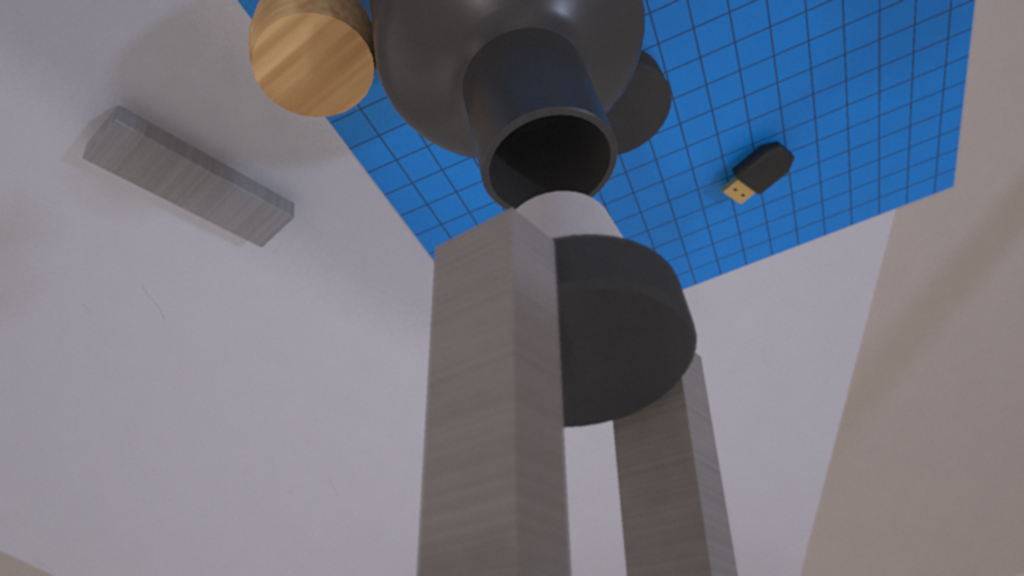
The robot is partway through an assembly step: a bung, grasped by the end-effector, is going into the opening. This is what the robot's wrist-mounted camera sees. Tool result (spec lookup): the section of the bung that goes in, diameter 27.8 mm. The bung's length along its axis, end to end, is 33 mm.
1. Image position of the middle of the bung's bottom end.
(557, 234)

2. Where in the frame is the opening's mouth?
(550, 166)

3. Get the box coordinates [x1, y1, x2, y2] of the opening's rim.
[489, 115, 610, 212]

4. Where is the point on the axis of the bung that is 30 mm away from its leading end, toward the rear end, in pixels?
(580, 351)

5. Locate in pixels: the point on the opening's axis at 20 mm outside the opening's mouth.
(569, 226)

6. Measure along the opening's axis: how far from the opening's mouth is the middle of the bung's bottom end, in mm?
28.8 mm

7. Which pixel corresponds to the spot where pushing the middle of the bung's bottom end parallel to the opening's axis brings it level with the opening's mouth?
(529, 144)

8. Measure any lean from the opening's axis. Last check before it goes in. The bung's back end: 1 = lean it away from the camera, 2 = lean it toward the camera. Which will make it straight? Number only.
1

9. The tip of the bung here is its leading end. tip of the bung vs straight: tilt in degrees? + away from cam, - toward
+4°

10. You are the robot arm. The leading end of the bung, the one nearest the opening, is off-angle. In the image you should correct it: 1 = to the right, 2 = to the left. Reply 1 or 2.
2

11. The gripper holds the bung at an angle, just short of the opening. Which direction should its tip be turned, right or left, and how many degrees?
Left, 4 degrees

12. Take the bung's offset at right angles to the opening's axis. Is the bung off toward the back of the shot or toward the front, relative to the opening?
Toward the front

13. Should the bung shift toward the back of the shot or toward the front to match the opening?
Toward the back
